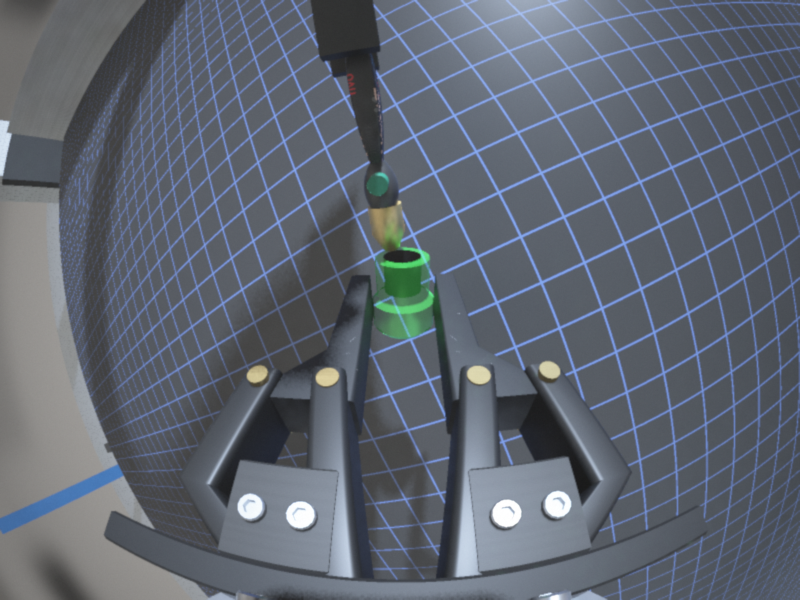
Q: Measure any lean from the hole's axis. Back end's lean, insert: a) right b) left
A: b

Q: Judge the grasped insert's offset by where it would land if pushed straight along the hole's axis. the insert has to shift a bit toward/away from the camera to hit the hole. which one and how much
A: toward, 4.6 mm

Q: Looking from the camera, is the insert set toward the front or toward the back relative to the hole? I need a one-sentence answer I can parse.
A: It is set toward the back.

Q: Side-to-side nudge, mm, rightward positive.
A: 3.2 mm

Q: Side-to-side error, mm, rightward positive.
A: -3.2 mm

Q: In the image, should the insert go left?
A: No
